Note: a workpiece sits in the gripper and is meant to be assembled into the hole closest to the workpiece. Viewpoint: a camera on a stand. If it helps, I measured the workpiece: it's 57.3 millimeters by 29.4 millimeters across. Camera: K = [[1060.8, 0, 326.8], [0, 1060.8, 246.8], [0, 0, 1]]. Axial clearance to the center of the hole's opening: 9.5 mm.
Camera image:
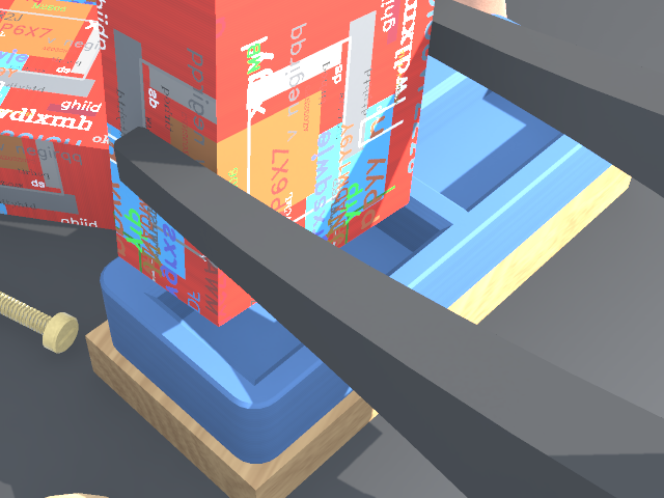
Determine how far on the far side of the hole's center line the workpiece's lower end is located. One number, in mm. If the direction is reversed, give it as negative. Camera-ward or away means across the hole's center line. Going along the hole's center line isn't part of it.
-0.5
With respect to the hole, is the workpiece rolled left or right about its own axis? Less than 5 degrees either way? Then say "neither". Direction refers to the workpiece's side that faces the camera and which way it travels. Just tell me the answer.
neither
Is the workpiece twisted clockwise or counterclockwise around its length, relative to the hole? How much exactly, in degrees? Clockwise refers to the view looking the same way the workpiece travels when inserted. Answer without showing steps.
1 degree counterclockwise
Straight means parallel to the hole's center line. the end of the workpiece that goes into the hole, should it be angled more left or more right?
right
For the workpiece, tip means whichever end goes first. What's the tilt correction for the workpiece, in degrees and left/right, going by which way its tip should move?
2° right
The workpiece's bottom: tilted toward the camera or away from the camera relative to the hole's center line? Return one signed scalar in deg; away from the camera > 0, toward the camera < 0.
-9
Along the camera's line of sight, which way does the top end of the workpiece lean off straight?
Away from the camera
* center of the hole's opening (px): [303, 256]
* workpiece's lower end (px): [269, 228]
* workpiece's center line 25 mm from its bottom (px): [272, 128]
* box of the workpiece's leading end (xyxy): [118, 149, 408, 327]
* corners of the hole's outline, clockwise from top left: [156, 291], [343, 159], [441, 224], [254, 374]
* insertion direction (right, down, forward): [-0.03, 0.67, 0.74]
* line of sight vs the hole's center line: 42 degrees
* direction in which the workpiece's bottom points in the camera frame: [-0.06, 0.78, 0.62]
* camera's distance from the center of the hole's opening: 23.2 cm
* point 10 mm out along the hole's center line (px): [303, 225]
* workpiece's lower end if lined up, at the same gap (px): [303, 227]
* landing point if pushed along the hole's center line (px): [270, 258]
